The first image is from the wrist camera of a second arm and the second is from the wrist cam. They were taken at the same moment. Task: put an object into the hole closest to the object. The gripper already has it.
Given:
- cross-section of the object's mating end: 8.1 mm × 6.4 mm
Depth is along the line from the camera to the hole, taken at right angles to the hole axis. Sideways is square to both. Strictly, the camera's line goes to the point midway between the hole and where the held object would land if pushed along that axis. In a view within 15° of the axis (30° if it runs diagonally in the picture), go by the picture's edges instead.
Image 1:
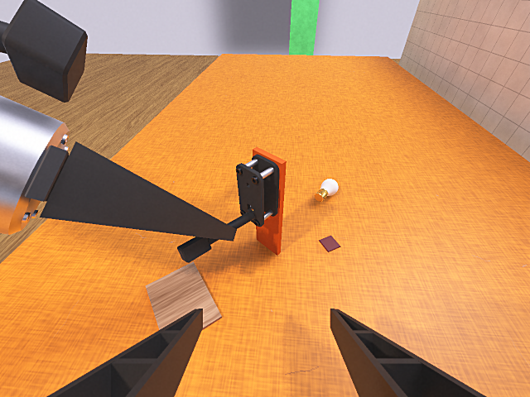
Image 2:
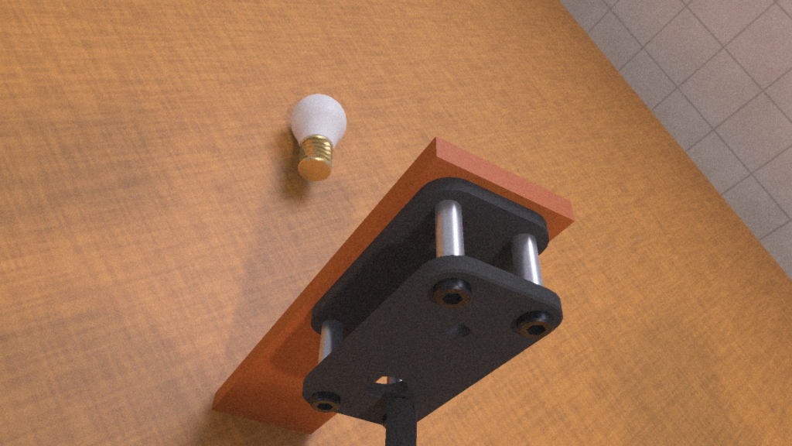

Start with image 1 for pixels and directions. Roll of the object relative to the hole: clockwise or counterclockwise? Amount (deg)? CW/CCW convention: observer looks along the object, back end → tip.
31.0° counterclockwise
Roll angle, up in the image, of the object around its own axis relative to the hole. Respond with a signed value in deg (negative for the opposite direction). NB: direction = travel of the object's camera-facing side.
31.0
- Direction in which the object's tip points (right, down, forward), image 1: [0.73, -0.41, 0.55]
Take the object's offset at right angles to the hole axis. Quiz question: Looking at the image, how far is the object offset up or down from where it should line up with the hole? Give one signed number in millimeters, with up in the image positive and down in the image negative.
-6.1 mm
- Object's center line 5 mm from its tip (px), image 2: (397, 427)
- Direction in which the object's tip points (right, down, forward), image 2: [0.04, -0.69, 0.72]
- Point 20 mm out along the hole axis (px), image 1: (232, 220)
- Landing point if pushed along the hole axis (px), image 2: (398, 399)
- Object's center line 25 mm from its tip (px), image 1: (229, 227)
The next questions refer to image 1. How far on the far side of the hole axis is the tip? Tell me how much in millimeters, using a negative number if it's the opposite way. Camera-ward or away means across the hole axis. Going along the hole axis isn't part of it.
-0.6
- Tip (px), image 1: (252, 214)
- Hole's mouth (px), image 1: (249, 208)
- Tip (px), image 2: (398, 406)
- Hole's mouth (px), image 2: (385, 387)
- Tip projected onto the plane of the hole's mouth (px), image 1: (253, 213)
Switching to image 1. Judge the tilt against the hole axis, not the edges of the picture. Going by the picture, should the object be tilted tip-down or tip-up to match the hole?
tip-up
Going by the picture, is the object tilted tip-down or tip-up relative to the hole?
tip-down
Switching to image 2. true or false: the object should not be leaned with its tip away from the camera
true
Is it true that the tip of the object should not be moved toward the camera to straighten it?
No
